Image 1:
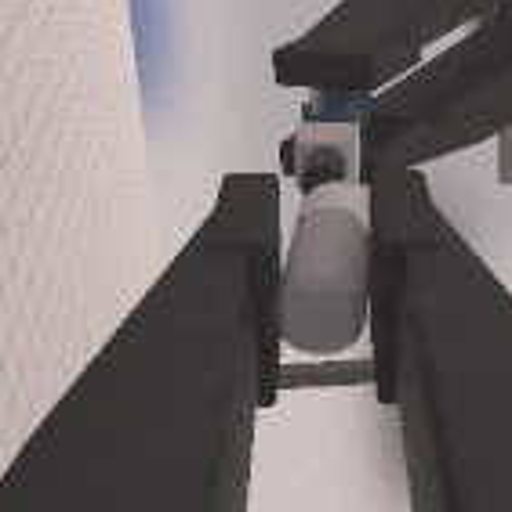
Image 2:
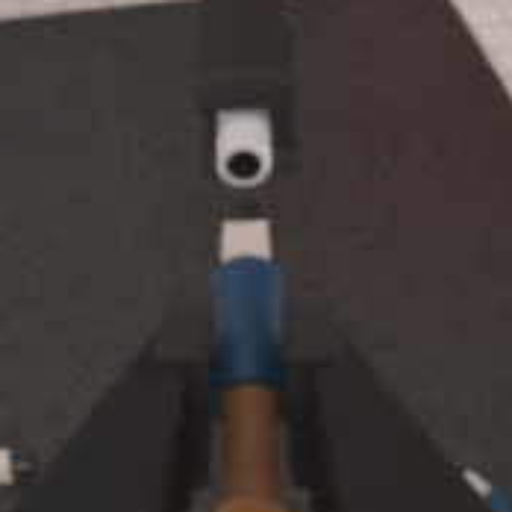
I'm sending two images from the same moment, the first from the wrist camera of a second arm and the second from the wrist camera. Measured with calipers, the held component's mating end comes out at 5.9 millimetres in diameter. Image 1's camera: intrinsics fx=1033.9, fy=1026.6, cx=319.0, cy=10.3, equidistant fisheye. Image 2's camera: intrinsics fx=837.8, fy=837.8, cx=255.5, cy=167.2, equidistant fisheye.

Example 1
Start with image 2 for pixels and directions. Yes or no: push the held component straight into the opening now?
No. Move the held component 2.7 mm toward the viewer. Then guide it straight in.
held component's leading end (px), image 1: (321, 185)
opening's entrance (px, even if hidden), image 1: (336, 216)
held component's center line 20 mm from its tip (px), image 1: (332, 138)
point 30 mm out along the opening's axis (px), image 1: (349, 140)
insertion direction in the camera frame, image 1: [-0.08, 0.19, -0.98]
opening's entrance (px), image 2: (244, 165)
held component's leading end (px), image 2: (246, 213)
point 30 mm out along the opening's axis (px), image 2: (245, 281)
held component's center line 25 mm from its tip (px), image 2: (247, 320)
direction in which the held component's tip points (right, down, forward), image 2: [-0.02, -0.56, 0.83]
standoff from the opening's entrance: 10.3 mm
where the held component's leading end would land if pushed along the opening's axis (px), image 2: (246, 178)
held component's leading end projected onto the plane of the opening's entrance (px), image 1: (314, 214)
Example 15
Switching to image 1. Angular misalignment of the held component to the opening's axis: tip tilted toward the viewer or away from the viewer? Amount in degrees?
0°
